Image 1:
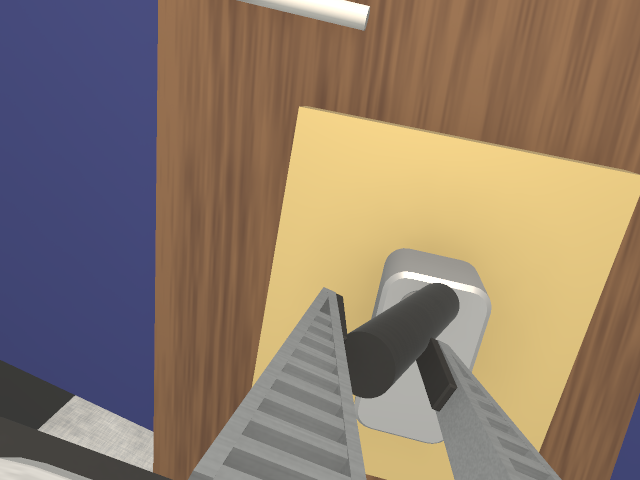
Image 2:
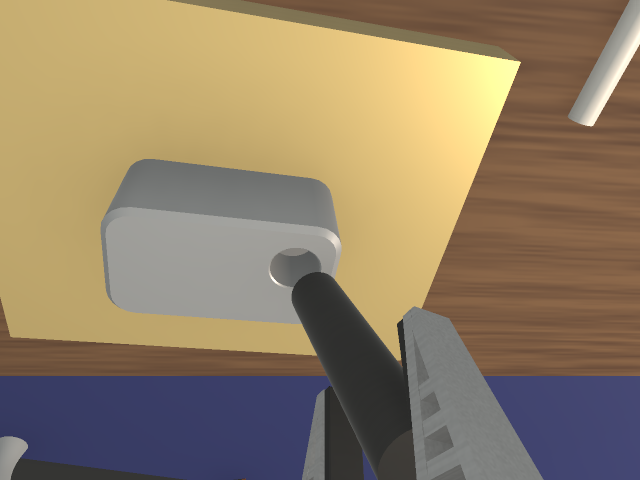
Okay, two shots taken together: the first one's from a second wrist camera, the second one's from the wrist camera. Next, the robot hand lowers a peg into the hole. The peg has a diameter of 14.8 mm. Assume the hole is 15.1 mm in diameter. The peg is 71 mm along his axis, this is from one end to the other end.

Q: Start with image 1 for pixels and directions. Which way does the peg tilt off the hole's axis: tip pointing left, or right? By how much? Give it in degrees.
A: right, 16°

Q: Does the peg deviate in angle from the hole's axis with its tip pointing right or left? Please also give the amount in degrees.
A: right, 16°

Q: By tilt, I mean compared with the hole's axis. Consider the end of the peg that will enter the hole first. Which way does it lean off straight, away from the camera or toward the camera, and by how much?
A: Away from the camera, 14°

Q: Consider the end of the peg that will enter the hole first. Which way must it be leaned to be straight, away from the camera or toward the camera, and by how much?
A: Toward the camera, 14°

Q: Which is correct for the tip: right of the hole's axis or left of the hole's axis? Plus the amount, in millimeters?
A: right, 6.6 mm

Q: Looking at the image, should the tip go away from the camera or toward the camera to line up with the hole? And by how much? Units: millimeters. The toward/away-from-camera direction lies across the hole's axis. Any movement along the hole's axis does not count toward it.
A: away, 4.5 mm

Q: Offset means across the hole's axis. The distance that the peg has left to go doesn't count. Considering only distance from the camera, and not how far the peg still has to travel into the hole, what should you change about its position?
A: Move it farther from the camera
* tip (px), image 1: [437, 303]
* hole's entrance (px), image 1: [419, 310]
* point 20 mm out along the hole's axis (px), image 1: [422, 335]
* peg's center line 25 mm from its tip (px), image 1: [418, 319]
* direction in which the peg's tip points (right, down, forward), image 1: [0.44, -0.07, 0.89]
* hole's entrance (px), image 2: [295, 269]
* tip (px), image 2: [315, 295]
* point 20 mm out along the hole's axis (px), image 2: [297, 315]
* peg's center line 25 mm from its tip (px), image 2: [339, 333]
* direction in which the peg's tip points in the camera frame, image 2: [-0.25, -0.28, 0.93]
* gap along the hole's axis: 6.1 mm
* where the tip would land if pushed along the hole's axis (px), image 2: [314, 282]
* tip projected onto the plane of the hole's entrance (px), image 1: [436, 297]
